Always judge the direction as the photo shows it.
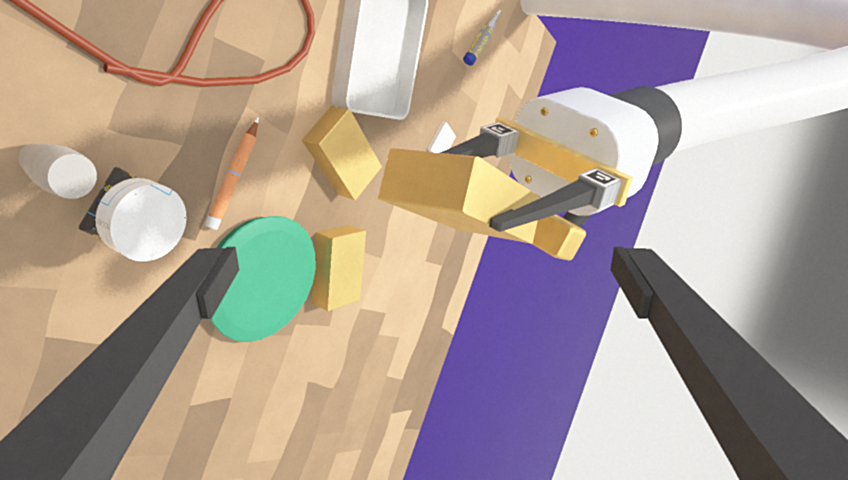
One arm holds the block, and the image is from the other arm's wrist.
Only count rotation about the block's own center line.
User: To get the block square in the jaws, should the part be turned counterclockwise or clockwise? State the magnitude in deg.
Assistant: Clockwise, 19°
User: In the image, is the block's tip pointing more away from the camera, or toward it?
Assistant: Toward
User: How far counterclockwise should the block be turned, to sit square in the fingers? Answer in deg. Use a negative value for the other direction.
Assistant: -19
